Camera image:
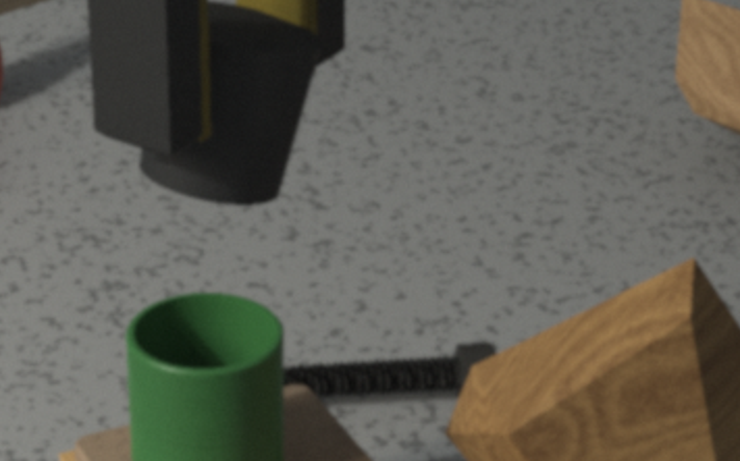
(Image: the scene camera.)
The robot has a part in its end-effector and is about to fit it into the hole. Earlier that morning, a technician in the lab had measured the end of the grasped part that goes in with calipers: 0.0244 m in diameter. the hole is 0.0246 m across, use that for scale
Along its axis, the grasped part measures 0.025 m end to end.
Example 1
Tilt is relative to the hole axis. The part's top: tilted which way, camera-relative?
Away from the camera.

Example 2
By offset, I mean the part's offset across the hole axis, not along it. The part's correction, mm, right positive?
-1 mm

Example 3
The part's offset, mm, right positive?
1 mm

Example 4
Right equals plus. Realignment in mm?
-1 mm

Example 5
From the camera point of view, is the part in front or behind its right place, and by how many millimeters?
In front, 9 mm

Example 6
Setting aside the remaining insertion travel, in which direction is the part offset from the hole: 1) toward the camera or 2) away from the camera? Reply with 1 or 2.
1

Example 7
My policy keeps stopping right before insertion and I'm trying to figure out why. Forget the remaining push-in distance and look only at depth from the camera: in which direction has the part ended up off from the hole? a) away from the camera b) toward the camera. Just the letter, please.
b

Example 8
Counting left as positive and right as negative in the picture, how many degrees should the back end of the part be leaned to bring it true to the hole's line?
12°

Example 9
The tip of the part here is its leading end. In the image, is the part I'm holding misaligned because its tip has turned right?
No
